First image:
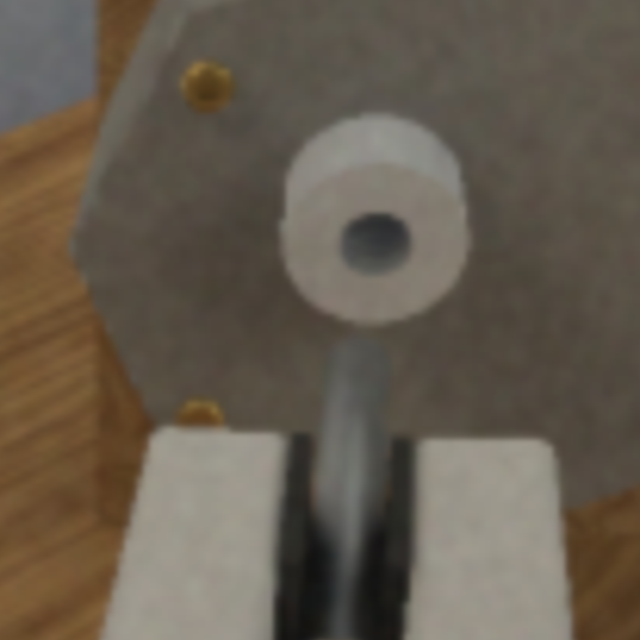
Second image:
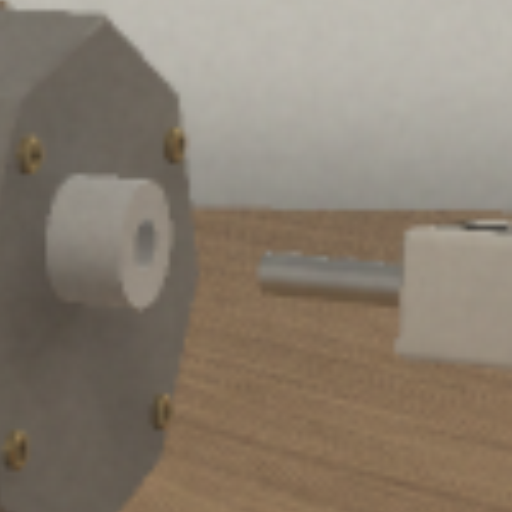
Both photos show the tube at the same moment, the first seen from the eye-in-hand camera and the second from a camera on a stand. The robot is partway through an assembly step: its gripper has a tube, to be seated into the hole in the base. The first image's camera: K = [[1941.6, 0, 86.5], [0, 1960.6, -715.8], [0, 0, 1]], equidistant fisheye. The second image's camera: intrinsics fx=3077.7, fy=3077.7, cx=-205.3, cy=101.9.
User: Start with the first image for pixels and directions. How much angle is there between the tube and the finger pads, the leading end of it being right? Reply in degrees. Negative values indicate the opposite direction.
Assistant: 0
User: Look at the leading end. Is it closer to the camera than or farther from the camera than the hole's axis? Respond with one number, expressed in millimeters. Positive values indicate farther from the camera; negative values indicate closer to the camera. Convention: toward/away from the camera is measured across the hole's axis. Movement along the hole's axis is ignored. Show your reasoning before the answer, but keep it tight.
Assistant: The first image: leading end at (357, 363), hole at (375, 244)
The second image: leading end at (266, 273), hole at (145, 244)
Let g be the gap along the axis, d the offset away from the first image's camera, and s the offset to the right in the first image
s ≈ -2.1 mm
In the first image it looks 11.3 mm out along the axis: 0.47 g + 0.88 d + 0.01 s = 11.3
In the second image it looks 17.4 mm out along the axis: 0.92 g + 0.06 d + 0.39 s = 17.4
Solving: g = 19.6 mm, d = 2.4 mm
Final answer: +2.4
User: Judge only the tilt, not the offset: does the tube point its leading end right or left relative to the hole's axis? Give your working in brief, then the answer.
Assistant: Leading end at (357, 363)
30 mm back along its center line: (345, 552)
If it were straight, that would be at (359, 552)
The difference has a component of 14.0 px left
At about 12.73 px/mm, that's 14.0 / 12.73 = 1.1 mm
Its rear end leans asin(1.1 / 30) = 2° that way, so its leading end points right
Final answer: Right
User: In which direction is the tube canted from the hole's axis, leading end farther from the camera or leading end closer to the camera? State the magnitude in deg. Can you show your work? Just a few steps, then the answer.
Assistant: Leading end at (357, 363)
30 mm back along its center line: (345, 552)
If it were straight, that would be at (359, 552)
The difference has a component of 1.0 px closer to the camera
At about 9.56 px/mm, that's 1.0 / 9.56 = 0.1 mm
Its rear end leans asin(0.1 / 30) = 0° that way
Final answer: 0 degrees
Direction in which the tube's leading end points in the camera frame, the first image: [0.16, 0.00, 0.99]
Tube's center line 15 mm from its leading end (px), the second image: (366, 282)
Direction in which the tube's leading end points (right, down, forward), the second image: [-0.85, -0.06, 0.53]
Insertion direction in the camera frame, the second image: [-0.87, -0.06, 0.50]
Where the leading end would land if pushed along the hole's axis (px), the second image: (139, 261)
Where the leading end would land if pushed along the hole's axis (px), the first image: (355, 264)
